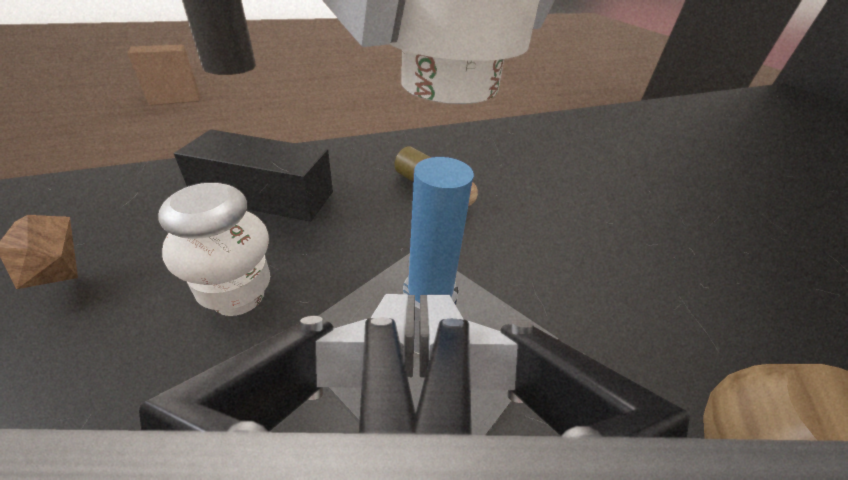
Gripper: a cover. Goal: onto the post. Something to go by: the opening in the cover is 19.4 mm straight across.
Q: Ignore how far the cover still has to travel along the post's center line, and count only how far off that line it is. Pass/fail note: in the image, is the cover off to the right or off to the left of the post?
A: Off to the left
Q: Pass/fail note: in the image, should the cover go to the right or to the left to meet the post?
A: To the right
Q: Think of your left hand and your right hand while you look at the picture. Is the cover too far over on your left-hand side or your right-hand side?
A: It's too far over on the left-hand side.
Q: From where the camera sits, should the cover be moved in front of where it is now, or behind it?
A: behind
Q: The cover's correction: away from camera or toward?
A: Away from the camera.
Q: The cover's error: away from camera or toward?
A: Toward the camera.
